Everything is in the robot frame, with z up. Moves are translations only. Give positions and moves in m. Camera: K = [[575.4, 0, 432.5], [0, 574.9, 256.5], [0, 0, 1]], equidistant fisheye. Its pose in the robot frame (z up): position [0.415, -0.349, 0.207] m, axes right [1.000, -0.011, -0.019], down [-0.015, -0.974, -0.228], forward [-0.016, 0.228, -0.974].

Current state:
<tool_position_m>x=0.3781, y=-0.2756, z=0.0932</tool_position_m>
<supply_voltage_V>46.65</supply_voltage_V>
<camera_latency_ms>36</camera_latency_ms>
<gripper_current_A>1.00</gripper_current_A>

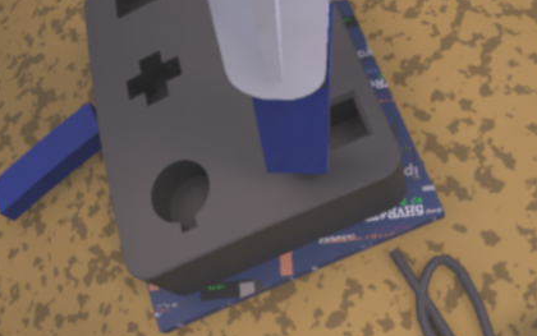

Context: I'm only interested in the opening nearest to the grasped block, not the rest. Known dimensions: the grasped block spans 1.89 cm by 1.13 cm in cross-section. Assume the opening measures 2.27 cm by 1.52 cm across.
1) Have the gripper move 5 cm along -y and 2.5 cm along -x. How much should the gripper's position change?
x=-0.0250, y=-0.0500, z=0.0000
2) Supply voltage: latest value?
46.65 V
